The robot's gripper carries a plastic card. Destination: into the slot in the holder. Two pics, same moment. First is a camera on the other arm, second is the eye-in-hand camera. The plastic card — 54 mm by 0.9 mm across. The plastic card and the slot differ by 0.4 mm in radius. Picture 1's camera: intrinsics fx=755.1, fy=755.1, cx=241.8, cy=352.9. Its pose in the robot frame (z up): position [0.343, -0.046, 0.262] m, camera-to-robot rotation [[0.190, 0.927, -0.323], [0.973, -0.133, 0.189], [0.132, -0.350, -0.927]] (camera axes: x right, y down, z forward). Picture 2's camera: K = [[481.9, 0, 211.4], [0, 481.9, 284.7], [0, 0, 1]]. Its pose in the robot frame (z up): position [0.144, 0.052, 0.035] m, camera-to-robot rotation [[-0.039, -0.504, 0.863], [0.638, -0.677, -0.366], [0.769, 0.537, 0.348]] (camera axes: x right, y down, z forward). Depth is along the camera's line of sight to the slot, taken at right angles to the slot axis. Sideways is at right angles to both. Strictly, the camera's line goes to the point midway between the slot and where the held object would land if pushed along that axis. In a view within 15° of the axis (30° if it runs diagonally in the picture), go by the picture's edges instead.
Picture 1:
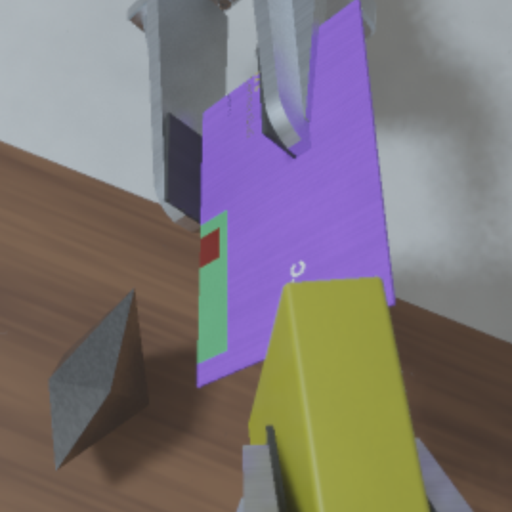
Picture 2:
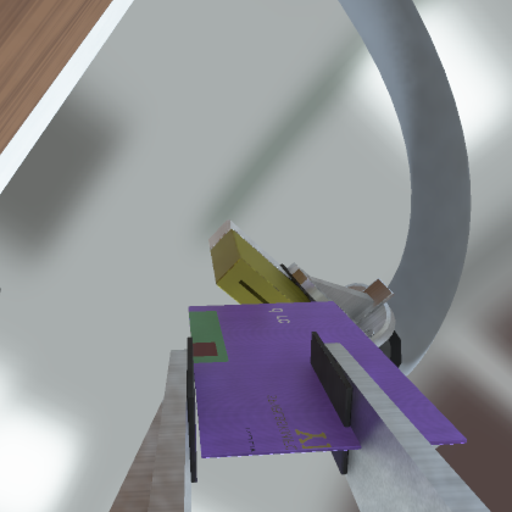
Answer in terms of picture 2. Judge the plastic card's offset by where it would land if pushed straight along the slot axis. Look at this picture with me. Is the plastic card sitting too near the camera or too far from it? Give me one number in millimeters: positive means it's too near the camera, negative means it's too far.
+17.8 mm

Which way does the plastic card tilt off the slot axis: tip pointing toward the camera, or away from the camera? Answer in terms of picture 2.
away

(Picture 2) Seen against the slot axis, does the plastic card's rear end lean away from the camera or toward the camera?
toward

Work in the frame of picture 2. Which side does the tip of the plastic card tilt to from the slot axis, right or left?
left

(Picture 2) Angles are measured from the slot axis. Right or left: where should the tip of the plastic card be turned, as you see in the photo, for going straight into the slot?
right

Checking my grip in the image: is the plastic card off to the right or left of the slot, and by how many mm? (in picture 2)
Left, 7.2 mm

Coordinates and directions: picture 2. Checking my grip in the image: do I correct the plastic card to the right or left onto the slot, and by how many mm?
Right, 7.2 mm

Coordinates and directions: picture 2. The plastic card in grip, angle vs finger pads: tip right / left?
left

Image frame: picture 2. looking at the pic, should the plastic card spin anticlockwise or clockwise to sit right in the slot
clockwise
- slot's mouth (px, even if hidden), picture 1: (300, 366)
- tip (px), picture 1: (286, 350)
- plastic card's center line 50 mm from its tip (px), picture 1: (279, 166)
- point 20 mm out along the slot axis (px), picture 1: (286, 269)
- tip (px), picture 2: (261, 304)
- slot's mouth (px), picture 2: (288, 321)
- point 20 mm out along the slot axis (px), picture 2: (299, 348)
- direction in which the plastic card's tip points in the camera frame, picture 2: [-0.08, -0.30, 0.95]
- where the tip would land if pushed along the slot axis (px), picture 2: (256, 291)
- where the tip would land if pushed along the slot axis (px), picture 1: (293, 399)

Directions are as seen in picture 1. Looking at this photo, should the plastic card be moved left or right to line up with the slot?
It should be moved right.
